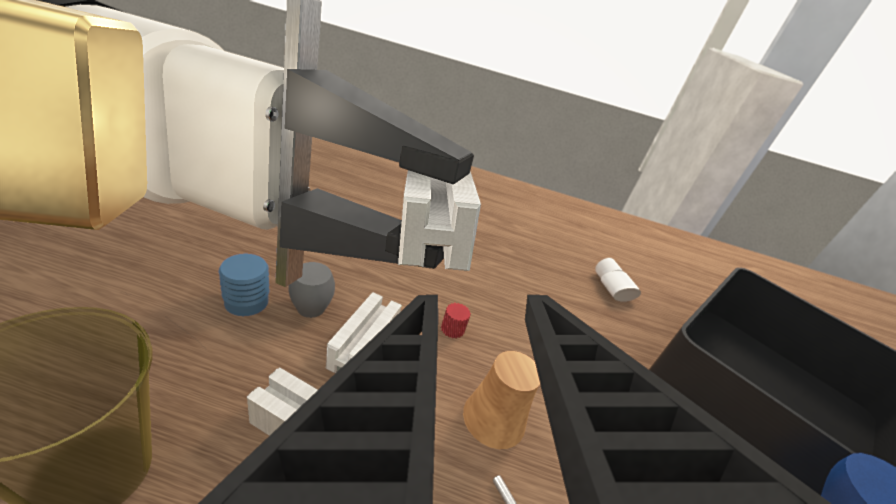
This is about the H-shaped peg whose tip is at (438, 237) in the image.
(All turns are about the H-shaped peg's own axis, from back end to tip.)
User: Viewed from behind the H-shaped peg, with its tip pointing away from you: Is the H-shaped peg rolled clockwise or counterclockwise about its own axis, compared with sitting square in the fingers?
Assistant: Clockwise
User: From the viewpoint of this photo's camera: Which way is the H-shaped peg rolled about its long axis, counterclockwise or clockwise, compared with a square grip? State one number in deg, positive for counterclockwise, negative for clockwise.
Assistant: 5
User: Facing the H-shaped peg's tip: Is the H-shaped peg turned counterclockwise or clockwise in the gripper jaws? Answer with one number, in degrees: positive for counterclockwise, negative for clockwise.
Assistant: 5
